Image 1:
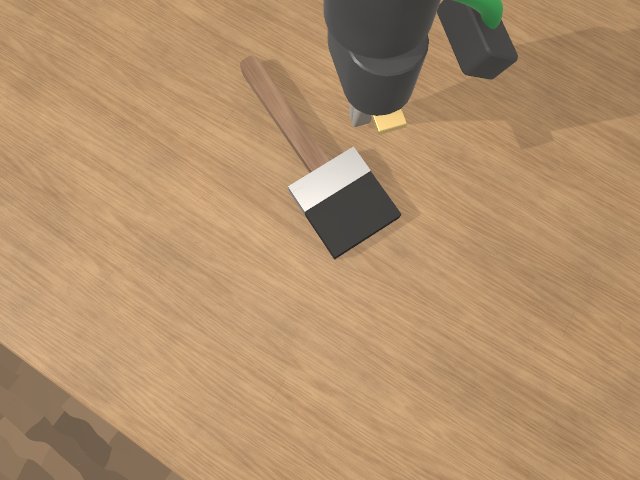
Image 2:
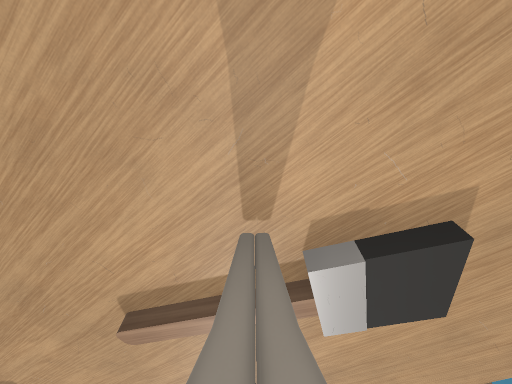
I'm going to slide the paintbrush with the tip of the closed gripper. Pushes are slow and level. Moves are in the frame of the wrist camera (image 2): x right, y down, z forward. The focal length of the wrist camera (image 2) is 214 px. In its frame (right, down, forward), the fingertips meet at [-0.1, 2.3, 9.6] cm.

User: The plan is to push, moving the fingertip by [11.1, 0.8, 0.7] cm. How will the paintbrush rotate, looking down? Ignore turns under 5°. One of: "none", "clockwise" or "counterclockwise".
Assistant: clockwise

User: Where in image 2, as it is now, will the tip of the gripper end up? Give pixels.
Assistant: [485, 258]

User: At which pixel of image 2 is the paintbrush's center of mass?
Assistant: [315, 297]

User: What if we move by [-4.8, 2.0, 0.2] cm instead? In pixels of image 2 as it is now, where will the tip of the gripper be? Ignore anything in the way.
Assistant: [150, 287]

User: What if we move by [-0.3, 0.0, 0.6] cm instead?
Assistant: [247, 241]

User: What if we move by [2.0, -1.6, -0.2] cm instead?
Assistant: [301, 208]
